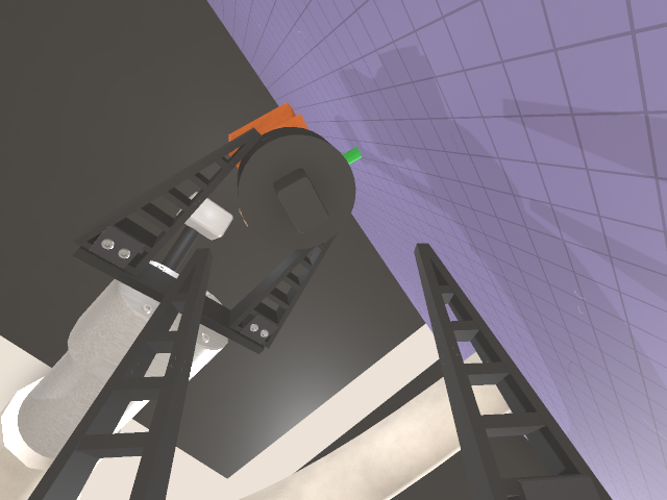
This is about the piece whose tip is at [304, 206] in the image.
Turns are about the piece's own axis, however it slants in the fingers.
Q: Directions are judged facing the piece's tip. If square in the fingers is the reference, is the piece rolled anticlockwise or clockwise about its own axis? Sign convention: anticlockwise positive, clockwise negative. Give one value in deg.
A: -18
